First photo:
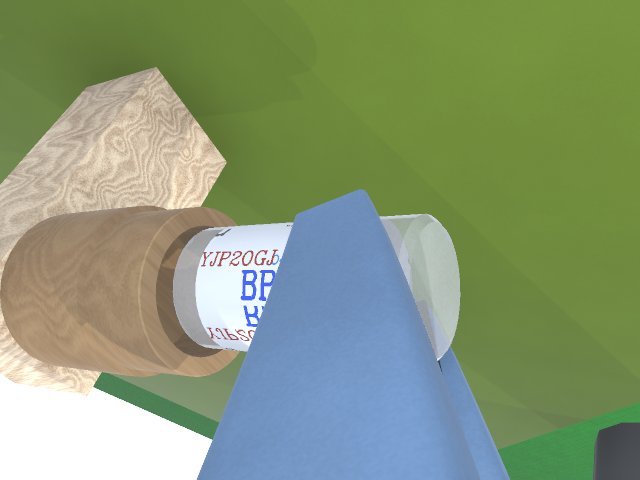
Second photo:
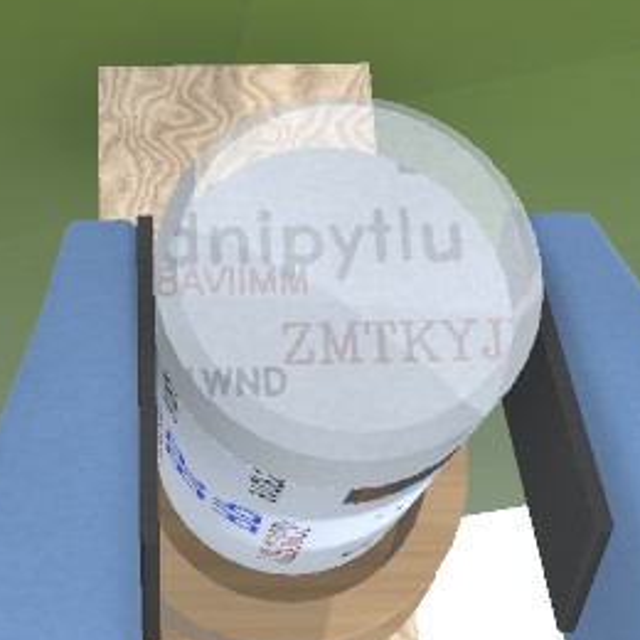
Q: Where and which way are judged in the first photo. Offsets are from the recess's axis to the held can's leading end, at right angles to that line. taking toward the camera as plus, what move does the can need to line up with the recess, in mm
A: +0.8 mm
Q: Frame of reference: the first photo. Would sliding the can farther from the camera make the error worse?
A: Yes
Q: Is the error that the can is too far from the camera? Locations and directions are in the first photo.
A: Yes
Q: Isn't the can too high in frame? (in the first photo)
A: Yes
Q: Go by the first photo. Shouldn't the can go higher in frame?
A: No
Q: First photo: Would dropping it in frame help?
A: Yes
